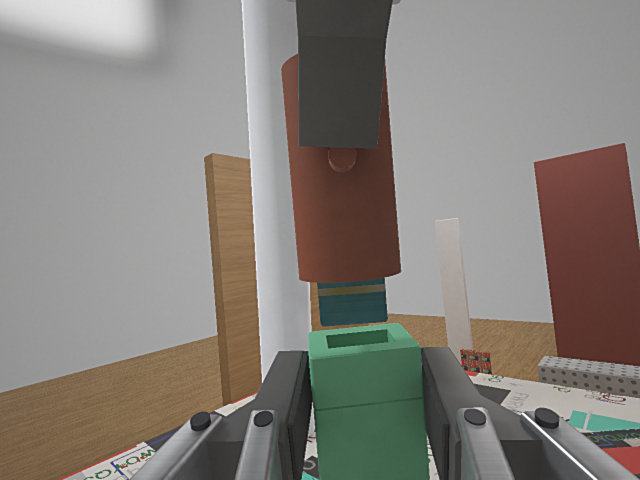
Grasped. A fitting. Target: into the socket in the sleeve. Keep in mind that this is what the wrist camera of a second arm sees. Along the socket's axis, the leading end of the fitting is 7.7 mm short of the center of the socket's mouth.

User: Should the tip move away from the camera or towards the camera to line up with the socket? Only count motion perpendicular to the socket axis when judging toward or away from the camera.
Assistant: Away
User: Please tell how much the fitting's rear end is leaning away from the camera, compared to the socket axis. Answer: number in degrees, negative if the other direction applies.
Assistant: 1
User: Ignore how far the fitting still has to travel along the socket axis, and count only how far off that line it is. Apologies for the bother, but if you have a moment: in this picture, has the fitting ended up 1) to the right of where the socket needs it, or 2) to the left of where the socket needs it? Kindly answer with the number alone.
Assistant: 2
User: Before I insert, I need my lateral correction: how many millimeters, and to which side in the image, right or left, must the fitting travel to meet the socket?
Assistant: 1.4 mm, right
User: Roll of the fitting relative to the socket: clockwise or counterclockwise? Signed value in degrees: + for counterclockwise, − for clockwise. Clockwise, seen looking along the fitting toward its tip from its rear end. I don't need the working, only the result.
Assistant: -5
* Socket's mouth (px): (359, 338)
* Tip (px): (353, 319)
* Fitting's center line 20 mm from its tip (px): (347, 252)
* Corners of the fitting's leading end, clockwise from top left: (323, 317), (381, 313), (386, 322), (322, 326)
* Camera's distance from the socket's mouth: 11.4 cm
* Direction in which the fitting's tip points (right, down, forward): [0.08, 1.00, 0.03]
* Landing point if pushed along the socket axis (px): (355, 344)
